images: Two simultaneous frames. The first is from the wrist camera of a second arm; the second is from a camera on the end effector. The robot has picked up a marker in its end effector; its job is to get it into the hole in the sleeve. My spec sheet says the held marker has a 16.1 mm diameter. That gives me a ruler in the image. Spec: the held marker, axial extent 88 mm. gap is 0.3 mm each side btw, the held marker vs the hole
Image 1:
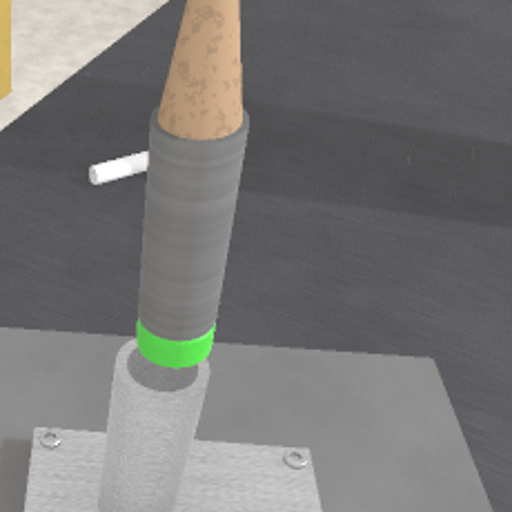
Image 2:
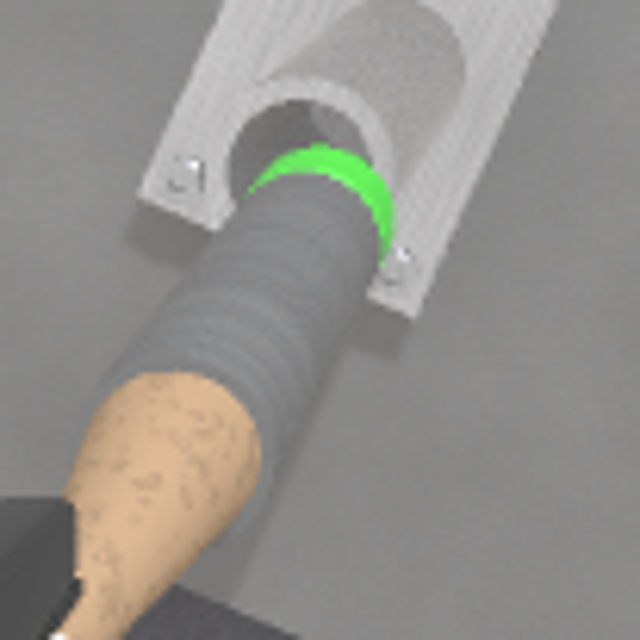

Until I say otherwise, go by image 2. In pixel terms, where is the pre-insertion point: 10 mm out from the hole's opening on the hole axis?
(277, 195)

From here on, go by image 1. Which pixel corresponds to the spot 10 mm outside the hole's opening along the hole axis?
(168, 334)

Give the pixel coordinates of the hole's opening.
(162, 366)

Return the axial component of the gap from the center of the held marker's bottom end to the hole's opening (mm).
12.3

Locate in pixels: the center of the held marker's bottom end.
(173, 344)

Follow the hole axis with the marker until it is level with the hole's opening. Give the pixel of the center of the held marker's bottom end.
(165, 383)

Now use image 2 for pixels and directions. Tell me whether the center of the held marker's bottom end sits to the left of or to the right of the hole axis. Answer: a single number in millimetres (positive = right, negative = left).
+5.4

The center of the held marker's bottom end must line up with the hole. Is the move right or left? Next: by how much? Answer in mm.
5.4 mm left

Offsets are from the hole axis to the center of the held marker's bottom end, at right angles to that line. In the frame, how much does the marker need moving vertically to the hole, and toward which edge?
1.7 mm, toward the top edge

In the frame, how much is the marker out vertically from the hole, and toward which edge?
1.7 mm, toward the bottom edge

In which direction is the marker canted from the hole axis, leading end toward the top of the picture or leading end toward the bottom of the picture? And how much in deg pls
3.9 degrees up

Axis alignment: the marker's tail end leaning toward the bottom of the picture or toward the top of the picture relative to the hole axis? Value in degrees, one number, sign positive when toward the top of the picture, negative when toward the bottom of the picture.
-3.9

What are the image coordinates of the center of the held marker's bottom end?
(322, 217)

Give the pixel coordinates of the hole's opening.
(299, 171)

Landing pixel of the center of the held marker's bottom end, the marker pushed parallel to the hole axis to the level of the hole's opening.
(346, 186)

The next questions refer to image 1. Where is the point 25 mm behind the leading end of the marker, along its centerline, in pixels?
(184, 252)

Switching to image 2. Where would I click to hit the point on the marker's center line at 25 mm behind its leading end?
(263, 311)
